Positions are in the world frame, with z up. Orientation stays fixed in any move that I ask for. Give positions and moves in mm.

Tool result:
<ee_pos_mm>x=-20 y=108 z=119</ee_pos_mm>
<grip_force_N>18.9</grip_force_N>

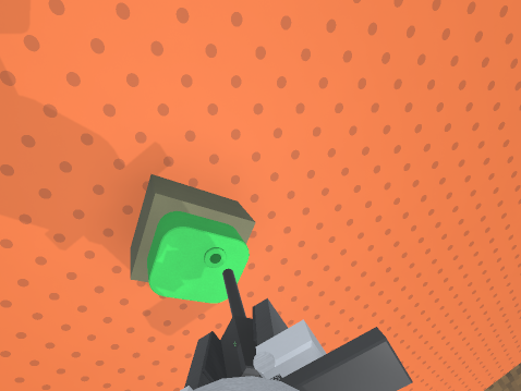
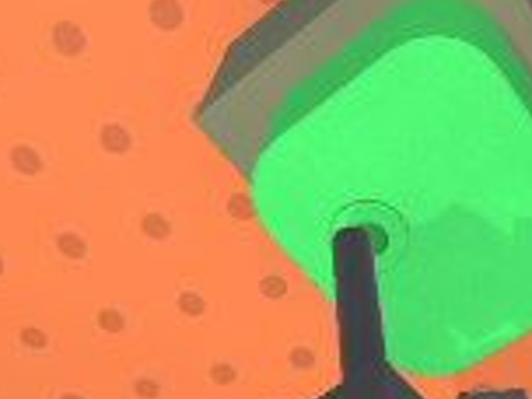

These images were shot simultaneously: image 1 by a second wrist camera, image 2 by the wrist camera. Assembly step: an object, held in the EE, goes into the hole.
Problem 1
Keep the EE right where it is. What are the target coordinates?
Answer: x=-20 y=108 z=119
